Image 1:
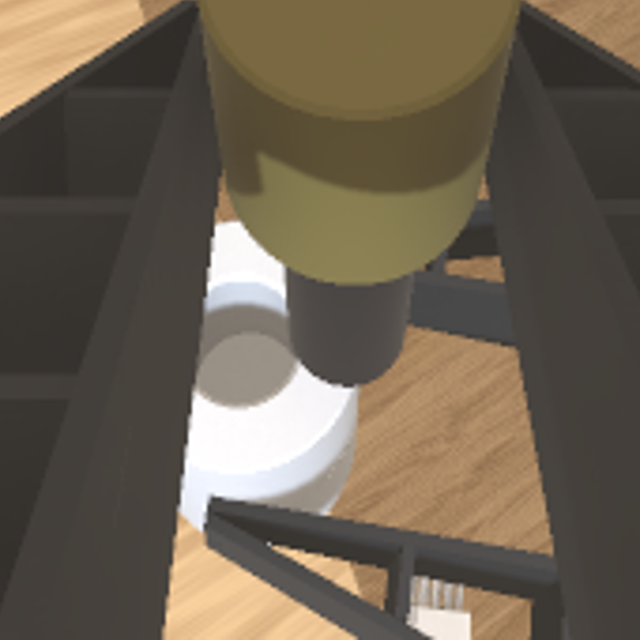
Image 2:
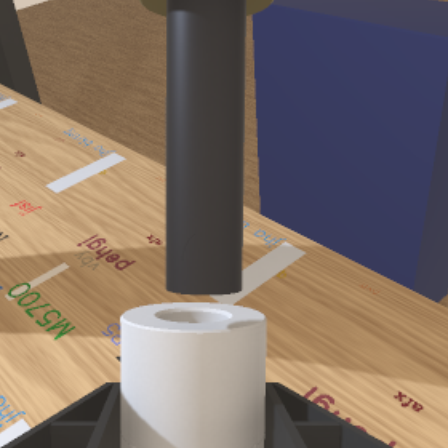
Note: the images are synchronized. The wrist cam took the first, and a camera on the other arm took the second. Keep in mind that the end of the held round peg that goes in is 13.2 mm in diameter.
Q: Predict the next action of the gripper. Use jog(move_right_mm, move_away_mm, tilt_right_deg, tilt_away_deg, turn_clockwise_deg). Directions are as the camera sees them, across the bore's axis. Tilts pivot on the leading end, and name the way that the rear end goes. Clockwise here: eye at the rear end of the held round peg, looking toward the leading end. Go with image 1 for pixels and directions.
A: jog(-12.3, 1.5, 0, 0, 0)
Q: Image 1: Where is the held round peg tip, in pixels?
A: (347, 324)
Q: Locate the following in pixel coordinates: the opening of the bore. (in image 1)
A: (240, 338)
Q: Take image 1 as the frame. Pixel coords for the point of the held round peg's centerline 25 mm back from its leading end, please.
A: (349, 246)
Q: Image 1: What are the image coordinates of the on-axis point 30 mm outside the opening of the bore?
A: (225, 248)
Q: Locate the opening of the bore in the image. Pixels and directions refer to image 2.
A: (193, 314)
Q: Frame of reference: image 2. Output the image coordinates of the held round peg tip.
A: (203, 289)
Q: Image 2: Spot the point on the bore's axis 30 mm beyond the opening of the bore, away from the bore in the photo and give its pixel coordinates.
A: (194, 158)
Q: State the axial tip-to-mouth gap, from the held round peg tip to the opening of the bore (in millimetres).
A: 6.9
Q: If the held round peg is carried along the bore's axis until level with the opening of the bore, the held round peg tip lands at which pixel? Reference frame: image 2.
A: (203, 328)
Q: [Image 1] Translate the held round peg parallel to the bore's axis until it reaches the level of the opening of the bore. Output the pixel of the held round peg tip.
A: (346, 342)
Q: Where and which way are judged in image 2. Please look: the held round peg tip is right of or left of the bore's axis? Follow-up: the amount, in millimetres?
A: 1.8 mm right
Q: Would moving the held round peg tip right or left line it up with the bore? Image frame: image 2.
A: Left
